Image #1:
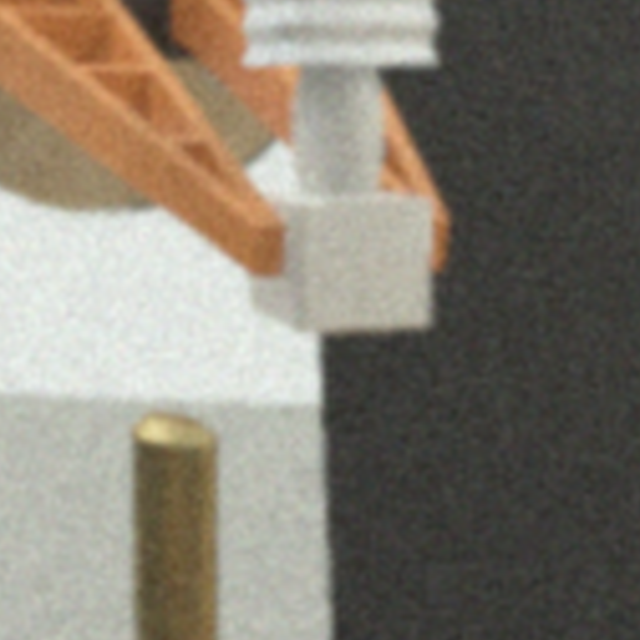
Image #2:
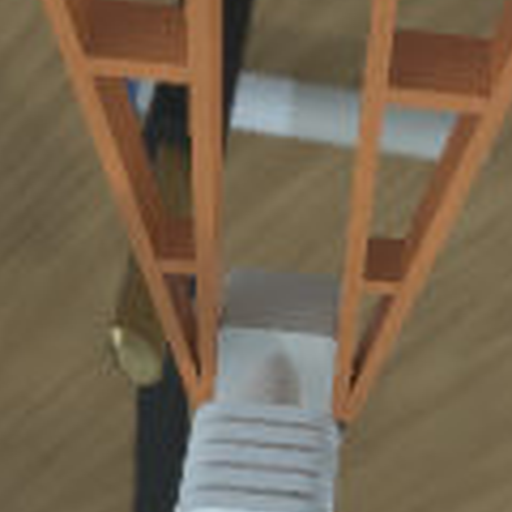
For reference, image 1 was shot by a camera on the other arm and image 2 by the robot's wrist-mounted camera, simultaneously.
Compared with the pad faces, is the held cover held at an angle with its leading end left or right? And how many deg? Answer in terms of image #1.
0 deg

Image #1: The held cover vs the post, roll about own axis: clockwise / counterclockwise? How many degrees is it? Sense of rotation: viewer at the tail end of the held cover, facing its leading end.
28 deg clockwise

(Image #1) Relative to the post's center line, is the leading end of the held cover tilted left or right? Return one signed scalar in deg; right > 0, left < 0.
1

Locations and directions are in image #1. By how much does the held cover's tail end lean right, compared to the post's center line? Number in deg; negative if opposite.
-1

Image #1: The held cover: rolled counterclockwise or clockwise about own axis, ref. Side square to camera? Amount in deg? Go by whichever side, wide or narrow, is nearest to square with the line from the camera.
19 deg counterclockwise

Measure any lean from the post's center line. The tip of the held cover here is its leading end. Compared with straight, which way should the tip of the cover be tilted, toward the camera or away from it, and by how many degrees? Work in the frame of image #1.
Away from the camera, 2°

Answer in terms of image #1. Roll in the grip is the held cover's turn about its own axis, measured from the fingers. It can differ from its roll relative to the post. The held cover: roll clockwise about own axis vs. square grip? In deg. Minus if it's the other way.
0

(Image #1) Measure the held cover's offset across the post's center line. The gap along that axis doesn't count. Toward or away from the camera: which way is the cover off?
Away from the camera
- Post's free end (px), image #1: (174, 418)
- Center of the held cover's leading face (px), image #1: (336, 318)
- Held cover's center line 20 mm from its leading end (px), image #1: (336, 122)
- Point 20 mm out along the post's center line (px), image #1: (172, 205)
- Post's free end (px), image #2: (132, 364)
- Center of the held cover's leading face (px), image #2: (282, 331)
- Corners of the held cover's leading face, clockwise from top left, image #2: (229, 264), (343, 275), (331, 393), (225, 382)
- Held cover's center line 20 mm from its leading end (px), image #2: (268, 432)
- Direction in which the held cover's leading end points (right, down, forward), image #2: [0.06, -0.71, 0.70]
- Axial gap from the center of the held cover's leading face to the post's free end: 6 mm
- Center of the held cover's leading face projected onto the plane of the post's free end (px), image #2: (286, 300)
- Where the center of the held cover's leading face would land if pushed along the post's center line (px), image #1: (334, 376)
